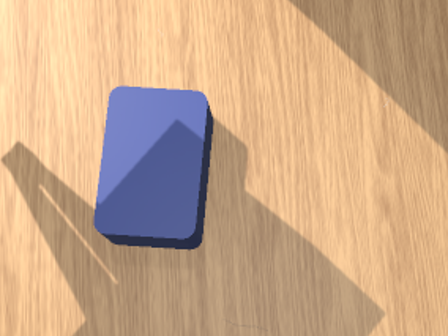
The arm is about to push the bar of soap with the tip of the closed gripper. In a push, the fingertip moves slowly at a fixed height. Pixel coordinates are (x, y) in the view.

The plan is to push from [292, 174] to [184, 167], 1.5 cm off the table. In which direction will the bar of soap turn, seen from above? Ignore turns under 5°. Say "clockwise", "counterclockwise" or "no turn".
no turn
